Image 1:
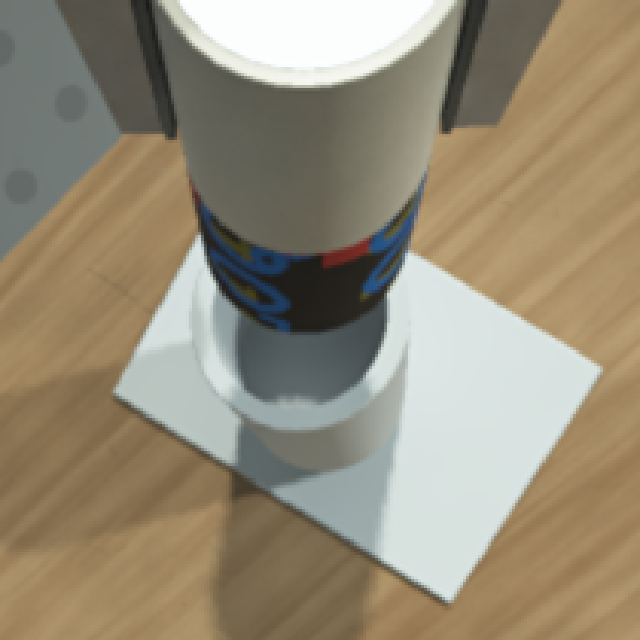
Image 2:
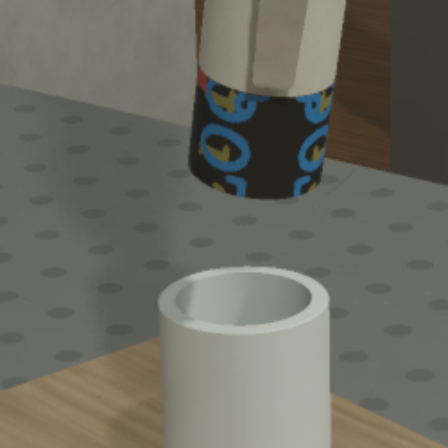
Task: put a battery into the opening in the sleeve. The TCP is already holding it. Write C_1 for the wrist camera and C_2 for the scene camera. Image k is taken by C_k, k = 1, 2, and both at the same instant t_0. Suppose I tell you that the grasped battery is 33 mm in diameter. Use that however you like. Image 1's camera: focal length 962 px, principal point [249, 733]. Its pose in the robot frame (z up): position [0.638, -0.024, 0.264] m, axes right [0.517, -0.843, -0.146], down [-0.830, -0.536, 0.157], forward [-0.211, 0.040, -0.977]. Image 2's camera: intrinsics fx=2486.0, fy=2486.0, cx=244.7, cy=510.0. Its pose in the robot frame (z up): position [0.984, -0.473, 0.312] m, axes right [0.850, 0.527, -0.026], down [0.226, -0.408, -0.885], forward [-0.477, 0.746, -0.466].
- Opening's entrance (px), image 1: [298, 316]
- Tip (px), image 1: [306, 230]
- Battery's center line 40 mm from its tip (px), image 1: [307, 59]
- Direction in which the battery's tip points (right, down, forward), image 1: [0.05, -0.02, 1.00]
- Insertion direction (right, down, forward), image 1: [0.15, -0.16, 0.98]
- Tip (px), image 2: [254, 170]
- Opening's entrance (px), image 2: [243, 298]
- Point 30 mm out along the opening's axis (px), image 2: [240, 186]
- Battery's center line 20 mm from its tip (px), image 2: [263, 95]
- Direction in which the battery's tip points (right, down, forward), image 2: [-0.11, 0.83, 0.54]
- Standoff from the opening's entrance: 35.8 mm
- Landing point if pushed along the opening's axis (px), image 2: [257, 305]
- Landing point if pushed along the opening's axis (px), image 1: [322, 295]

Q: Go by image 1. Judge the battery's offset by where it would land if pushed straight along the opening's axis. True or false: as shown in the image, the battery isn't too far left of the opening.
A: True

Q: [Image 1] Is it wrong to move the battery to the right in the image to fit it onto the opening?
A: Yes

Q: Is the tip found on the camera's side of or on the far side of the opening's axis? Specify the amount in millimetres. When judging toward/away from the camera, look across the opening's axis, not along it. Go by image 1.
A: Far side, 2.1 mm

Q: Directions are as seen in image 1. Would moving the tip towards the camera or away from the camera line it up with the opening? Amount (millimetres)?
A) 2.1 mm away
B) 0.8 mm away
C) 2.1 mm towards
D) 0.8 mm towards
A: C

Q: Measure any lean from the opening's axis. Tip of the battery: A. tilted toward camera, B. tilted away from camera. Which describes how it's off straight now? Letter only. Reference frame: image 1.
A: A

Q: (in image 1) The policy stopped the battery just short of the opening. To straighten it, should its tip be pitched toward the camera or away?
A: Its tip should be pitched away from the camera.

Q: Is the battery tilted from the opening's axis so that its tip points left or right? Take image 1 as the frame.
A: Left

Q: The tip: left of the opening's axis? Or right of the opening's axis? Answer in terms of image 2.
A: Right

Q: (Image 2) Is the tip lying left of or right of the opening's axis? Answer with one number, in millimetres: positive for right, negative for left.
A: +3.6
